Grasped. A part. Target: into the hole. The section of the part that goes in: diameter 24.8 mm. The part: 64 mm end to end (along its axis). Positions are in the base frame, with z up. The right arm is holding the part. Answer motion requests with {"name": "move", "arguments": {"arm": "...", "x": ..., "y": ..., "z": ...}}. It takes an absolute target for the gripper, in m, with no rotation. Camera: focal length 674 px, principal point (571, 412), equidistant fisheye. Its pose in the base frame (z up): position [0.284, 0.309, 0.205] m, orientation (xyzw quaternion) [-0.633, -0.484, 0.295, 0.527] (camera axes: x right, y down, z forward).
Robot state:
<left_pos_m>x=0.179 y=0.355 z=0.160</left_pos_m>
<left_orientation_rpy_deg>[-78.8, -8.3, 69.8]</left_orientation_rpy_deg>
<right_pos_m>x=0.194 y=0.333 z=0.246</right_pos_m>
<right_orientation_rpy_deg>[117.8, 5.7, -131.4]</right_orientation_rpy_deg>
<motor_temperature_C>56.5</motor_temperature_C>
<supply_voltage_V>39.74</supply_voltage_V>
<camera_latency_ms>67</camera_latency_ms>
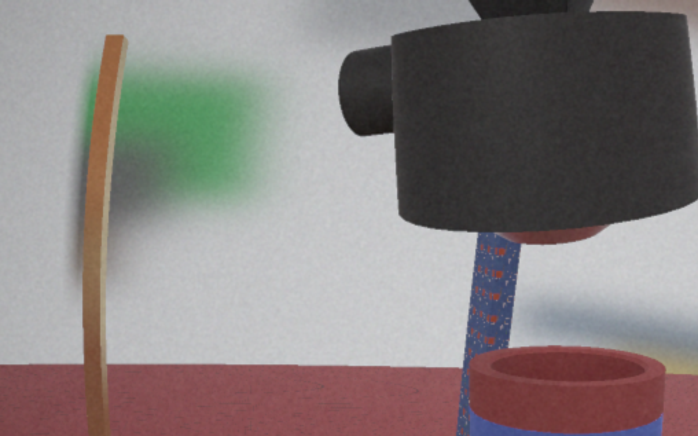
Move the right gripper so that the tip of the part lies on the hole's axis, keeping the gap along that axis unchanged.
{"name": "move", "arguments": {"arm": "right", "x": 0.186, "y": 0.339, "z": 0.246}}

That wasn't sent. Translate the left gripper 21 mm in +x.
{"name": "move", "arguments": {"arm": "left", "x": 0.200, "y": 0.355, "z": 0.160}}
